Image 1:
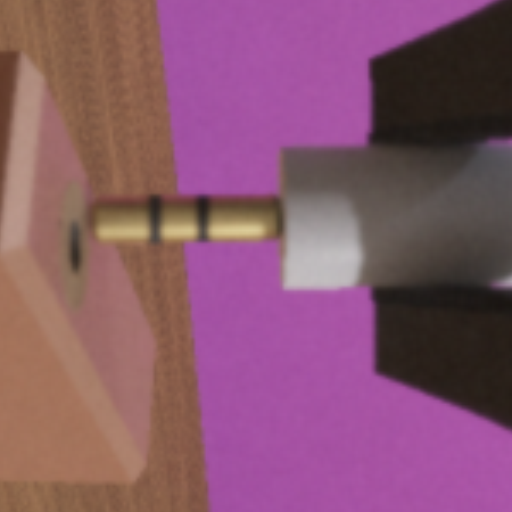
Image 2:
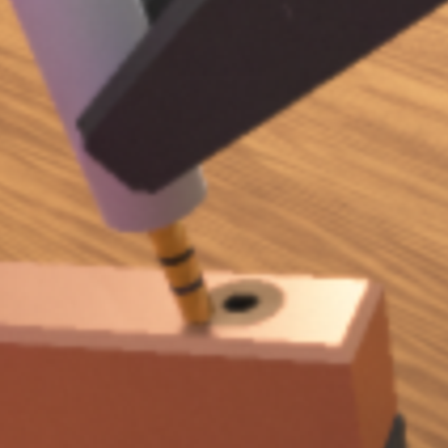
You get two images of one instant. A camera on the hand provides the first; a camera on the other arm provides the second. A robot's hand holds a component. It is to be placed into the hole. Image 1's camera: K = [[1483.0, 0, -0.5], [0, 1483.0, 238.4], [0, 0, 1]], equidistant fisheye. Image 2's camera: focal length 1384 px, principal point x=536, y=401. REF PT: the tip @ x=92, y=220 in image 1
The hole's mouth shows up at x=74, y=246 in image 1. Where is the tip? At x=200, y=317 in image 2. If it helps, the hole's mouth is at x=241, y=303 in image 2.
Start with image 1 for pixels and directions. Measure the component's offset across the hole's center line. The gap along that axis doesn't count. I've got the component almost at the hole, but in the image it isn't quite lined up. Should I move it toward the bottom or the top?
bottom
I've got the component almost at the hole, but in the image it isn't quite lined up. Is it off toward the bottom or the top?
top
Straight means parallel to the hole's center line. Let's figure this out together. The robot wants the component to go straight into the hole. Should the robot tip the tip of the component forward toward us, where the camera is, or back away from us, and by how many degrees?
Back away from us, 8 degrees.
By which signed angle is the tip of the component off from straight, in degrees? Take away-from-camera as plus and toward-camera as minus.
-8°
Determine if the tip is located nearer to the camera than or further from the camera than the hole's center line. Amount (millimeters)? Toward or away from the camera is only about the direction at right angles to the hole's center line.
Further, 4.4 mm
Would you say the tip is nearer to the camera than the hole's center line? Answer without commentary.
No
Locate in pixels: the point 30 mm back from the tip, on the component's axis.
x=494, y=214
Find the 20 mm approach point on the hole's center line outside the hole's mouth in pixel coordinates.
x=358, y=242
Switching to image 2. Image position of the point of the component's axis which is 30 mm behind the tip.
x=95, y=51
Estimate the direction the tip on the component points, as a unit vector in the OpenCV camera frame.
[0.16, 0.76, 0.63]
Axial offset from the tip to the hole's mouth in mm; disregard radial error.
0.3 mm
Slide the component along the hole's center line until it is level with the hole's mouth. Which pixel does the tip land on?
x=201, y=320
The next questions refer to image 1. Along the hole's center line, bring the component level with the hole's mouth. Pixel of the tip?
x=87, y=220
